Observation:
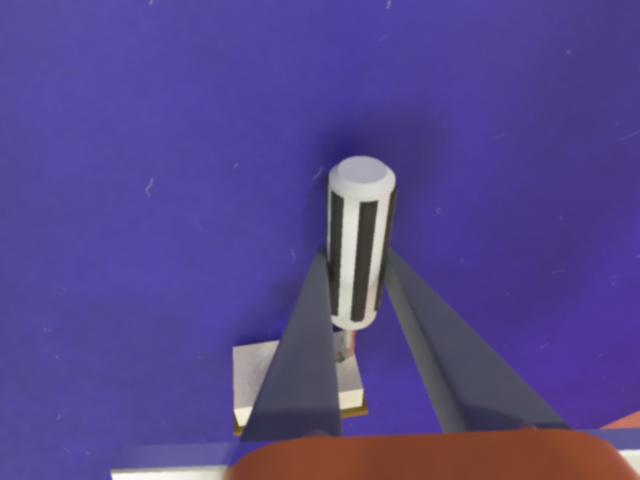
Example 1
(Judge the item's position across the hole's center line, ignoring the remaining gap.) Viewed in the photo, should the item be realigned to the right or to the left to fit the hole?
Left

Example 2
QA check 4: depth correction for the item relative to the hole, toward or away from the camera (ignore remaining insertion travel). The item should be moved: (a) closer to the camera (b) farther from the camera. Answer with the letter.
a
